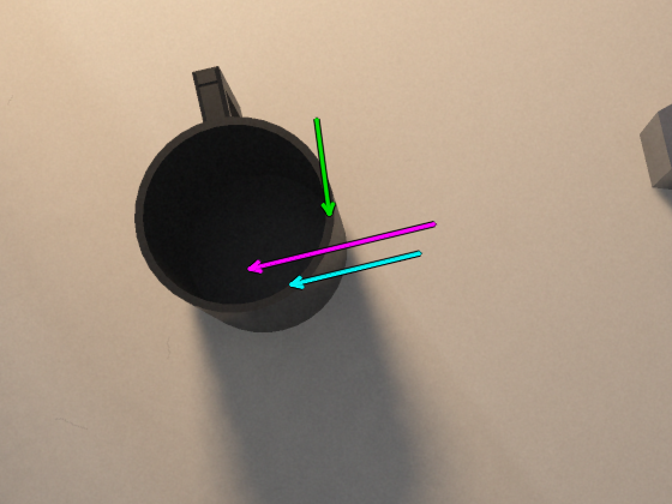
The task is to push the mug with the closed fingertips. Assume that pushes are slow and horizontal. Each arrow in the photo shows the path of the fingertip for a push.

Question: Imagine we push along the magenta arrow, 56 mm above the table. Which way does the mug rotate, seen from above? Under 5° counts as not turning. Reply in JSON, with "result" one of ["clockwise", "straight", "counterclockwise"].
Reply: {"result": "clockwise"}
